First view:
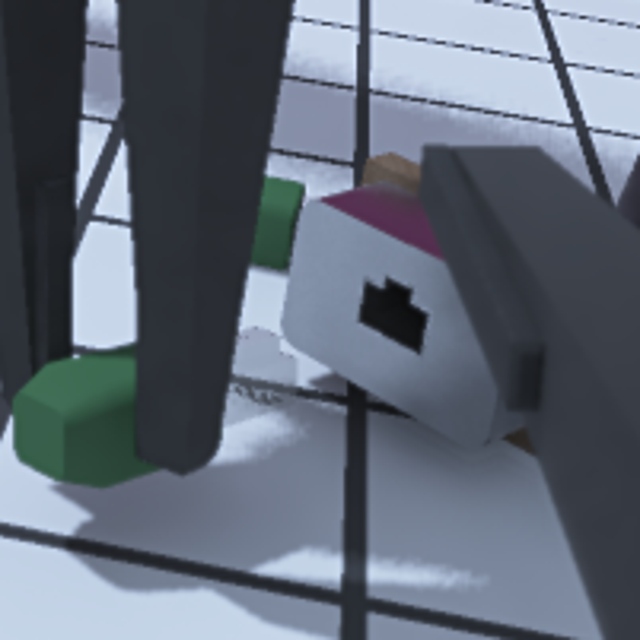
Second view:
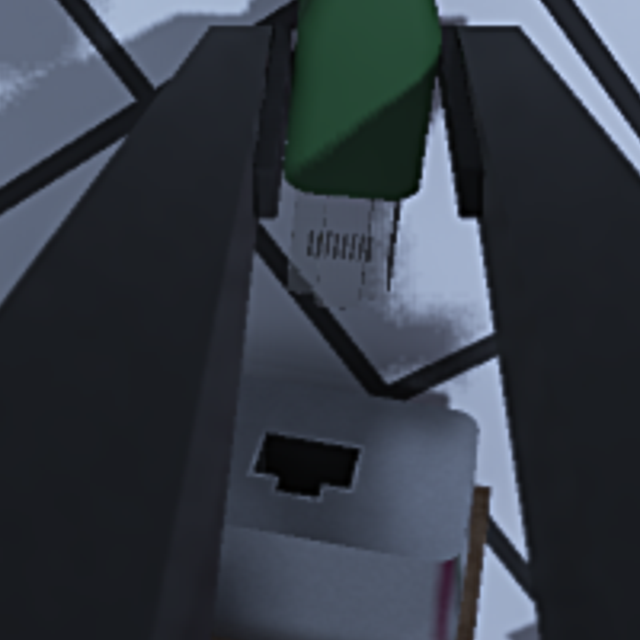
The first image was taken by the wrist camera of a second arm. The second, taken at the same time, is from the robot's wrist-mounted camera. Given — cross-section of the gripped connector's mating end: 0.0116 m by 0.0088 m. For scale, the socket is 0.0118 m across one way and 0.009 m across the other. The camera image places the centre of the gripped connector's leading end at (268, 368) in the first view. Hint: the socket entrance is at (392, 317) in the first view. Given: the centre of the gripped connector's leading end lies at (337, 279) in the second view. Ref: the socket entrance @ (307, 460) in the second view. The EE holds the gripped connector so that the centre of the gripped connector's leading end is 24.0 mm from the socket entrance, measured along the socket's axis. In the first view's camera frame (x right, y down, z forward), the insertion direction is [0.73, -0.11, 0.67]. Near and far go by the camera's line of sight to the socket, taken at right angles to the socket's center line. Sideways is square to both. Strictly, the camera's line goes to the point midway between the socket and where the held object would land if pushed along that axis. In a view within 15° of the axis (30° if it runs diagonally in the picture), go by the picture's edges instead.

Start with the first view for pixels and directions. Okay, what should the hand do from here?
Tilt the gripped connector's tail end 2.7° down in the image and 2.8° toward the camera, pivoting on its leading end. Twist it 10.8° clockwise, as seen from its tail end. Shift the gripped connector 0.8 mm up in the image and 3.7 mm toward the camera. Then push it straight in.
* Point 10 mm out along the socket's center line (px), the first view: (349, 332)
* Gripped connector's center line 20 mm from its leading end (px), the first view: (158, 400)
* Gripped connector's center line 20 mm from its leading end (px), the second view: (355, 128)
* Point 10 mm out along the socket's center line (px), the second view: (309, 392)
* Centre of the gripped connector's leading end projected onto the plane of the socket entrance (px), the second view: (330, 446)
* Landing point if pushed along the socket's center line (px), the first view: (376, 328)

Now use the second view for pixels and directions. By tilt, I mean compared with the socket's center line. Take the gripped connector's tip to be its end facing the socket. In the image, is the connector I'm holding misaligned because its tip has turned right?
No
